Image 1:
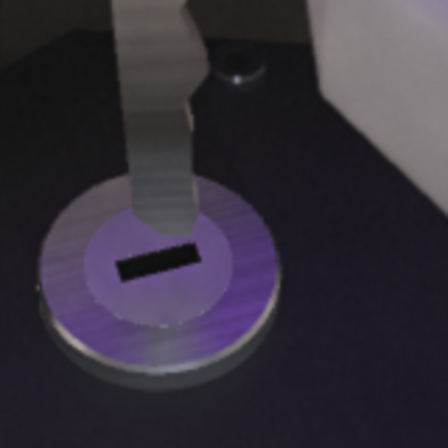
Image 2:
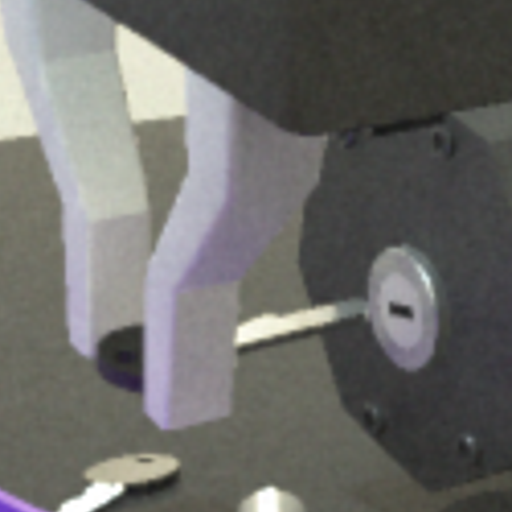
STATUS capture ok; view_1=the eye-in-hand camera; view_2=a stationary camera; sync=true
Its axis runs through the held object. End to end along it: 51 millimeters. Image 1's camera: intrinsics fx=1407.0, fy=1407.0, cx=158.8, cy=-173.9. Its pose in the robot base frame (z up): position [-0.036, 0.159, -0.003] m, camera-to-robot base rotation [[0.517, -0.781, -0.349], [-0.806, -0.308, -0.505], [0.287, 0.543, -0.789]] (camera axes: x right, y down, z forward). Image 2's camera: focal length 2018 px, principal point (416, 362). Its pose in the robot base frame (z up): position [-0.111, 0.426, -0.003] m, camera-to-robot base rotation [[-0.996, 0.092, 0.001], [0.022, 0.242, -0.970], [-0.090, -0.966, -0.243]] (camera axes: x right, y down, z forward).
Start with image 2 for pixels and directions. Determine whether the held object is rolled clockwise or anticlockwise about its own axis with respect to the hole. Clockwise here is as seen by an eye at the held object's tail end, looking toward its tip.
clockwise
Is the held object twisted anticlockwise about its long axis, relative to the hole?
no
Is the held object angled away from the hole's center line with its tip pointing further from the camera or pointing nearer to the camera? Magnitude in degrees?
further, 3 deg
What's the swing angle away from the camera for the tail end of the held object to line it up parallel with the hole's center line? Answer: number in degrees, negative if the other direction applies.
3
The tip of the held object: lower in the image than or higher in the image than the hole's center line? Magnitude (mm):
higher, 2 mm
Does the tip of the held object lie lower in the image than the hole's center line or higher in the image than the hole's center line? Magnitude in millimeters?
higher, 2 mm
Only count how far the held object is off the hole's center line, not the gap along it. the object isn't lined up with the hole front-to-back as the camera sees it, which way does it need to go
forward, toward the camera
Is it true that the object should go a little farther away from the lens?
No
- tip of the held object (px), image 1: (177, 226)
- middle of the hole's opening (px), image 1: (158, 261)
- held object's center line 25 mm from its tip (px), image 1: (161, 8)
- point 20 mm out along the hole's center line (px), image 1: (155, 99)
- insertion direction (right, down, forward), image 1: [0.01, 0.82, 0.57]
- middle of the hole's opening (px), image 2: (401, 310)
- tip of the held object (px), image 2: (365, 306)
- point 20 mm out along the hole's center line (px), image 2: (302, 334)
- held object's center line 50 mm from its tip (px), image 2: (109, 369)
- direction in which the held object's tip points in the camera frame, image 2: [0.79, -0.21, 0.57]
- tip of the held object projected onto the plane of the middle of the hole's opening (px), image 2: (396, 299)
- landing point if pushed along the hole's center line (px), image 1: (178, 274)
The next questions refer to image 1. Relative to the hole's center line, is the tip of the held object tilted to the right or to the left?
right
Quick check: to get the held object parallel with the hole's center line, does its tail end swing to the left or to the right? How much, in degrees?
right, 2 deg
